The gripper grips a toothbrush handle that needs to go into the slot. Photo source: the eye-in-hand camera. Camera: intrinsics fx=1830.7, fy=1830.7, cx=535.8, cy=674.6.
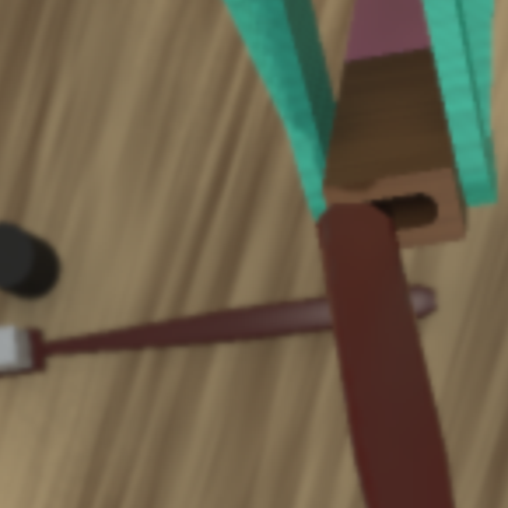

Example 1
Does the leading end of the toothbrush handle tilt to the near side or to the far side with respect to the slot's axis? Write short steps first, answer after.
If it were straight, the toothbrush handle would be seen about 27° from end-on
It's seen about 25° from end-on
Its back end leans 27 - 25 = 2° to the near side, so its leading end points to the far side
So: far side
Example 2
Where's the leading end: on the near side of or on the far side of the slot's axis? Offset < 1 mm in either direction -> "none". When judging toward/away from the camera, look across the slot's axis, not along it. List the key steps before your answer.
Leading end at [352, 210], slot at [394, 214]
Gap along the axis ≈ 3.5 mm
Pushed straight in, it lands at [354, 195]
Its miss has a component of 11.7 px to the near side
Scale that way ≈ 8.06 px/mm
Offset = 11.7 / 8.06 = 1.5 mm
So: near side
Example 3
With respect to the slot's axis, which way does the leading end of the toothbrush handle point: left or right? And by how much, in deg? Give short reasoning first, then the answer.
Leading end at [352, 210]
50 mm back along its center line: [399, 448]
If it were straight, that would be at [315, 461]
The difference has a component of 81.5 px right
At about 11.01 px/mm, that's 81.5 / 11.01 = 7.4 mm
Its back end leans asin(7.4 / 50) = 9° that way, so its leading end points left
So: left, 9°
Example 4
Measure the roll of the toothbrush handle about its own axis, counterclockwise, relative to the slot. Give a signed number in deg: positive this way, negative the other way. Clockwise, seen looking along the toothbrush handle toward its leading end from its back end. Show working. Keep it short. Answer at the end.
Across its leading end, its midline runs from [328, 208] to [375, 211]
Matched to the slot, that would run from [329, 215] to [374, 204]
So it's rolled about 17° clockwise
So: -17
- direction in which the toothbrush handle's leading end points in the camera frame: [-0.16, -0.63, 0.76]
